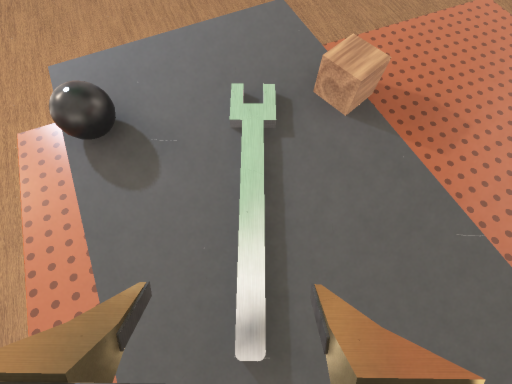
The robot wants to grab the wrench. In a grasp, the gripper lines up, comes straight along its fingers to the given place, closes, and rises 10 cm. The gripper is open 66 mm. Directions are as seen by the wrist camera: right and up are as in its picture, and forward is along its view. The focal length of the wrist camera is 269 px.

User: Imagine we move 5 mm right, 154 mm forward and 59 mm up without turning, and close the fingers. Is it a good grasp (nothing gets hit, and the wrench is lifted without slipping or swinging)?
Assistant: Yes.

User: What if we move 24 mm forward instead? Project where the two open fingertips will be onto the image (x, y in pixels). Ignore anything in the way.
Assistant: (169, 271) and (301, 273)

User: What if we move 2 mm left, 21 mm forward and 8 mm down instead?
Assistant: (164, 288) and (298, 290)

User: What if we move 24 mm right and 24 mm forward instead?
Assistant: (216, 272) and (347, 273)

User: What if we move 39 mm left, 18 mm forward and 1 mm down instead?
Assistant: (84, 277) and (222, 279)
